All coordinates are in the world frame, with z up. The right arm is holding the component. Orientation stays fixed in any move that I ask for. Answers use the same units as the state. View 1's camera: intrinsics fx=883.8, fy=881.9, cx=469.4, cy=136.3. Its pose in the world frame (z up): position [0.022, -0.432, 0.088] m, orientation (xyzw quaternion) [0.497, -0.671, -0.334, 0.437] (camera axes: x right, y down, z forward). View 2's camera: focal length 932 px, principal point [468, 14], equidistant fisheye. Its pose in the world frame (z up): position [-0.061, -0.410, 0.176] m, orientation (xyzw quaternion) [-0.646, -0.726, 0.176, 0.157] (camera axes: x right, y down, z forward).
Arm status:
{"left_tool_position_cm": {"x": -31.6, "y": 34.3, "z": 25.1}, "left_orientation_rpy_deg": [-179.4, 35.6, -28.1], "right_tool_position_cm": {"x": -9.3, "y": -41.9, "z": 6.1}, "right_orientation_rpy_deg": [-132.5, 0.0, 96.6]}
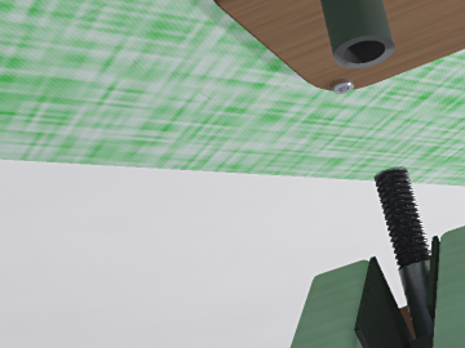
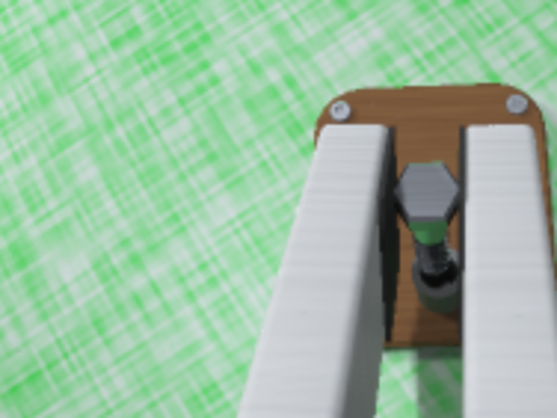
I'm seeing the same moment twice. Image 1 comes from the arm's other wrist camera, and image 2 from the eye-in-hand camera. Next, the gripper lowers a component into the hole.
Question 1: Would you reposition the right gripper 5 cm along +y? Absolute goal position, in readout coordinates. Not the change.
{"x": -9.3, "y": -36.9, "z": 6.1}

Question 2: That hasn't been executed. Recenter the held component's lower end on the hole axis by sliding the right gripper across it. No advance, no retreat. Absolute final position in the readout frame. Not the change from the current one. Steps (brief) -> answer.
Now at {"x": -9.3, "y": -41.9, "z": 6.1}
Move by {"x": -0.3, "y": 0.0, "z": 0.0}
x: -9.3 - 0.3 = -9.6
y: -41.9 + 0.0 = -41.9
z: 6.1 + 0.0 = 6.1
Answer: {"x": -9.6, "y": -41.9, "z": 6.1}
